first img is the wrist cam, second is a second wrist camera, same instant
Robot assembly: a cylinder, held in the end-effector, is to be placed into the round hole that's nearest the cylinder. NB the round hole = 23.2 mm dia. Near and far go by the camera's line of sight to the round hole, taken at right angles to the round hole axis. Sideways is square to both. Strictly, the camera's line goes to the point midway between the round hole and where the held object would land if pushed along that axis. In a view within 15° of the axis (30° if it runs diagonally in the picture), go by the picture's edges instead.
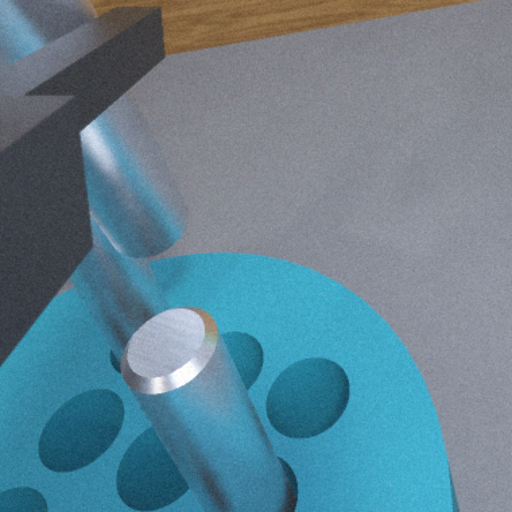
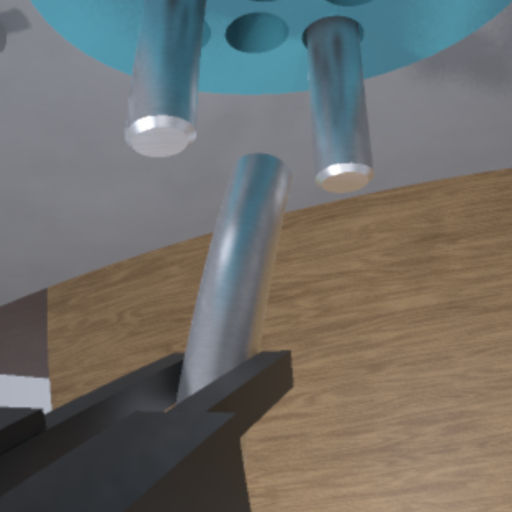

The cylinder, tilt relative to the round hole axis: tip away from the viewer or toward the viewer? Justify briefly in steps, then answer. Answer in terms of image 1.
If it were straight, the cylinder would be seen about 50° from end-on
It's seen about 31° from end-on
Its tail end leans 50 - 31 = 19° toward the viewer, so its tip points away from the viewer
So: Away

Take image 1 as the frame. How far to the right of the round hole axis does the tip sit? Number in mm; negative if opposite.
-1.0

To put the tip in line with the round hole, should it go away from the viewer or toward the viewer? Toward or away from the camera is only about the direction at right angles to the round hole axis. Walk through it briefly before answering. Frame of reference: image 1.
Image 1: tip at [150, 224], round hole at [224, 367]
Image 2: tip at [263, 169], round hole at [256, 33]
Let g be the gap along the axis, d the offset away from image 1's camera, and s the offset to the right in image 1
s ≈ -1.0 mm
In image 1 it looks 38.3 mm out along the axis: 0.63 g + 0.77 d = 38.3
In image 2 it looks 2.1 mm across the axis (right is positive): 0.77 d - 0.63 s = 2.1
Solving: g = 58.5 mm, d = 1.9 mm
So: Toward

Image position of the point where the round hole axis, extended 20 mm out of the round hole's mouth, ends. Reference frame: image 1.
[203, 323]

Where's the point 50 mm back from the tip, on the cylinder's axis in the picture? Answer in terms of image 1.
[83, 108]

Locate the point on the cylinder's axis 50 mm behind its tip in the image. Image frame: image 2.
[230, 308]

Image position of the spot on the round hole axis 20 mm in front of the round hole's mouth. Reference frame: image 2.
[256, 75]

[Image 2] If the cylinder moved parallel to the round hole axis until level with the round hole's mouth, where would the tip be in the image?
[262, 33]

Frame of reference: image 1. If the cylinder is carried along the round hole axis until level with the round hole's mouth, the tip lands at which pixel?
[218, 364]
